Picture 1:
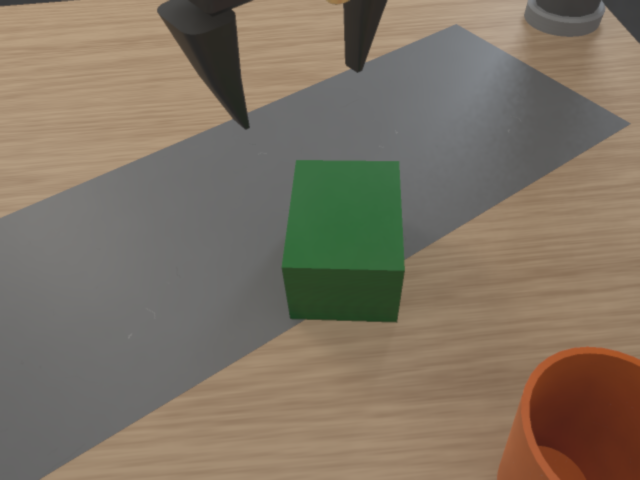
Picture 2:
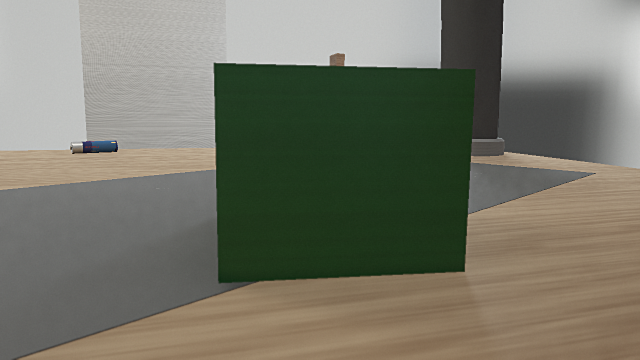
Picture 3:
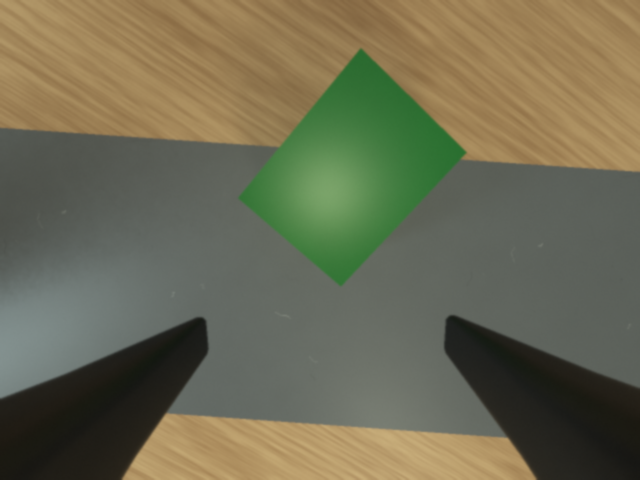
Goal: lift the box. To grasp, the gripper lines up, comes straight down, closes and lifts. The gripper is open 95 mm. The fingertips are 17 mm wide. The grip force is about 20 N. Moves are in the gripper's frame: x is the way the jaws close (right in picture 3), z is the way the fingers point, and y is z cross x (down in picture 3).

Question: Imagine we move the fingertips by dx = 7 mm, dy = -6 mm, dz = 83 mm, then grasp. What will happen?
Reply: It slips out as the fingers close.

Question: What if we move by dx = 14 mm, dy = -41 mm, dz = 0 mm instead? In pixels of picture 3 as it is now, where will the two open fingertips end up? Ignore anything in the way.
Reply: (236, 233) and (490, 230)

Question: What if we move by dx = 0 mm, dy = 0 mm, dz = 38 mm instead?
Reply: (237, 299) and (413, 297)

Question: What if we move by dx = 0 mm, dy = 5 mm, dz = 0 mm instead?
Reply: (208, 345) and (444, 344)

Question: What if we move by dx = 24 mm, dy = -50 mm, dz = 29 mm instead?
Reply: (274, 205) and (474, 202)

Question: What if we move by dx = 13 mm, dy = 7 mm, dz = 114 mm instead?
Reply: (282, 272) and (397, 271)

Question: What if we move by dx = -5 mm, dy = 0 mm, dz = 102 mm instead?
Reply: (257, 268) and (379, 266)

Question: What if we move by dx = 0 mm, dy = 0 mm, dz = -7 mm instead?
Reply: (199, 344) and (453, 343)

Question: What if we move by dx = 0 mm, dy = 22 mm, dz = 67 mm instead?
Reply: (253, 314) and (396, 313)
